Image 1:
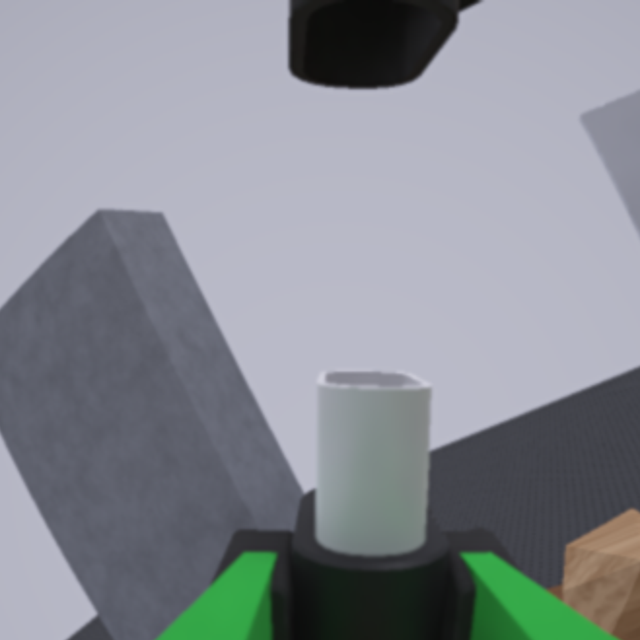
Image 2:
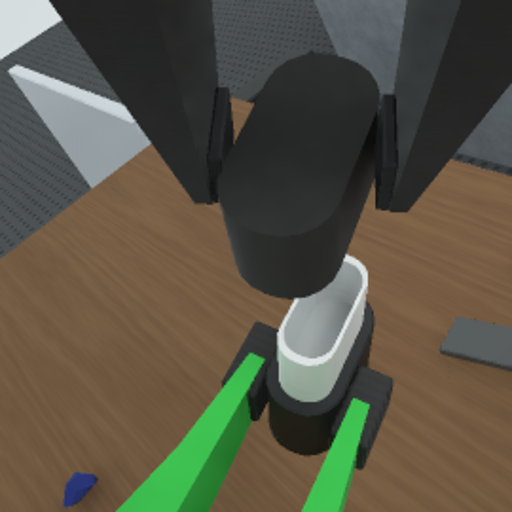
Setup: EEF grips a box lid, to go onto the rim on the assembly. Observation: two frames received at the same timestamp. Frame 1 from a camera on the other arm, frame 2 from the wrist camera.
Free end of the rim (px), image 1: (369, 377)
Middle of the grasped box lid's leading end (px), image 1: (363, 50)
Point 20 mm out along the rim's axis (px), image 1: (371, 244)
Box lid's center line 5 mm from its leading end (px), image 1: (364, 20)
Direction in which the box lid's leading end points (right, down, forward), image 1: [-0.01, 0.94, 0.34]
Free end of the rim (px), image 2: (324, 306)
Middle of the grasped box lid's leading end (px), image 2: (306, 209)
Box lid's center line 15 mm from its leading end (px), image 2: (303, 166)
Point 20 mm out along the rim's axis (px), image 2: (326, 262)
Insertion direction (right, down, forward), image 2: [-0.01, 0.65, 0.76]
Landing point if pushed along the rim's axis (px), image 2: (305, 328)
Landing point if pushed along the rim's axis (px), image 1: (360, 381)
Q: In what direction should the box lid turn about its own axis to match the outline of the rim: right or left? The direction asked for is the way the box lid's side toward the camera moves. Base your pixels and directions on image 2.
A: Left
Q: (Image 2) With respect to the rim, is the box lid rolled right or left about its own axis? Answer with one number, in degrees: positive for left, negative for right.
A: -4
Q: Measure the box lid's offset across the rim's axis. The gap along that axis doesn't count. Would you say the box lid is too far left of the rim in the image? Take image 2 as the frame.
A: Yes
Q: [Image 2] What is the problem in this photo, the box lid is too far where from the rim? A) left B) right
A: A
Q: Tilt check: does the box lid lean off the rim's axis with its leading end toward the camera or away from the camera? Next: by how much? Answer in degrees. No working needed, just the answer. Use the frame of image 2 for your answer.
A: 6 deg away
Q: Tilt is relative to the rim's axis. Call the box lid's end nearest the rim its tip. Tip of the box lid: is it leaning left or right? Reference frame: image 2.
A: Right.
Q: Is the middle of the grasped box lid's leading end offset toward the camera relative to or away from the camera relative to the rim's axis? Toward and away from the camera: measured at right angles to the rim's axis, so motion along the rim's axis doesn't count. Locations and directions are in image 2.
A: Toward
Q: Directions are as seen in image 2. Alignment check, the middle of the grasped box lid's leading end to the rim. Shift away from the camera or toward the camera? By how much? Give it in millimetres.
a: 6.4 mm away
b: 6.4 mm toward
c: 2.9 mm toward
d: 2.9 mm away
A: a
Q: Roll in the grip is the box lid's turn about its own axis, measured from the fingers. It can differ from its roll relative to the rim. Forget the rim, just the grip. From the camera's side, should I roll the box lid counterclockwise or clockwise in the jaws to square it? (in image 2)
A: counterclockwise
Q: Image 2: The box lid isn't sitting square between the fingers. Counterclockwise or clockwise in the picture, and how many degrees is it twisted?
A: Clockwise, 18°
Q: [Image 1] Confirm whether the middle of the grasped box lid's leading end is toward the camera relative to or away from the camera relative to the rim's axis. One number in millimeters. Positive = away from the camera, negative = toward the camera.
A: -7.8
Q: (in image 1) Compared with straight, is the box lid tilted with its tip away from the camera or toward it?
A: It's tilted with its tip away from the camera.
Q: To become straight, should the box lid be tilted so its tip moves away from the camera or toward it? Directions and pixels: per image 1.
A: It should be tilted so its tip moves toward the camera.
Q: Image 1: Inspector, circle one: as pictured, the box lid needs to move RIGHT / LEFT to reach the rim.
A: Right
